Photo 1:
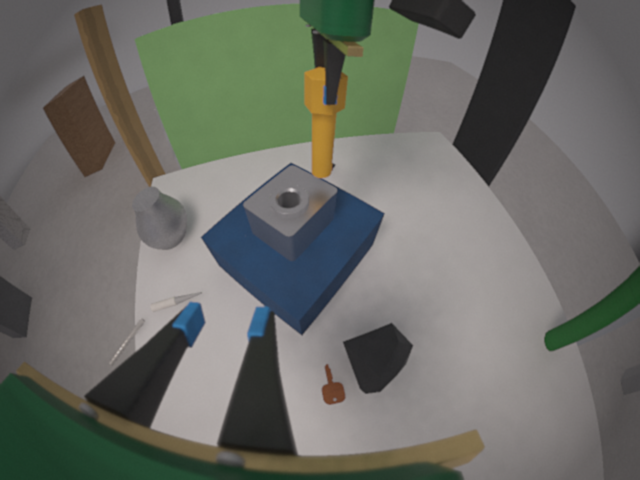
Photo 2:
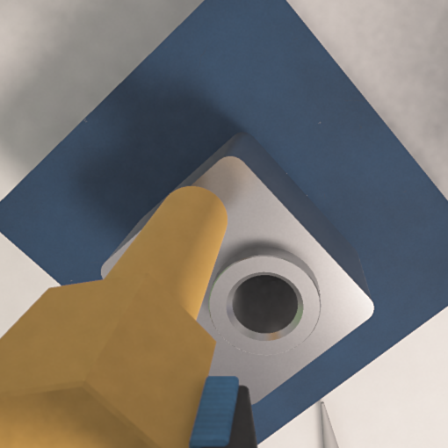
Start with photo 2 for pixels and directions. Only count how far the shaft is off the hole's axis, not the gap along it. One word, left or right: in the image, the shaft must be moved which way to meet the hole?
right
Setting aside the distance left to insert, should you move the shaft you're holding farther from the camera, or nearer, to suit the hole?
Farther
